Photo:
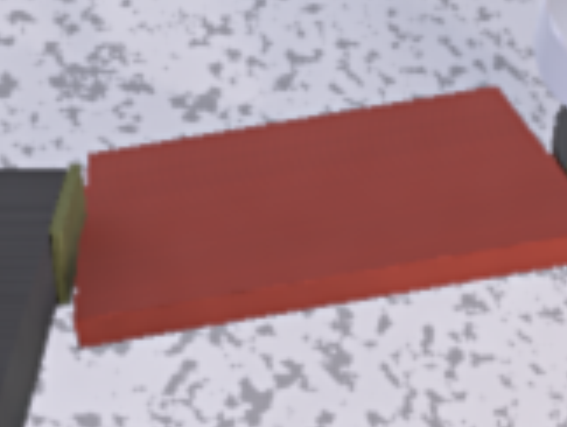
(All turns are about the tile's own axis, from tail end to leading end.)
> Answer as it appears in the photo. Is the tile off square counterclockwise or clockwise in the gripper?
counterclockwise
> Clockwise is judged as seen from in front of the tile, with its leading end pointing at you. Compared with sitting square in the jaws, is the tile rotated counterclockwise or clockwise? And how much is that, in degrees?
8° clockwise
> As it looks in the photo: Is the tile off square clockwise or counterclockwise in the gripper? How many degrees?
8° counterclockwise
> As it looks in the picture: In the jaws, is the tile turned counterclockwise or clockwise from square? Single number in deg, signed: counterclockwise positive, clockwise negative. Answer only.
8
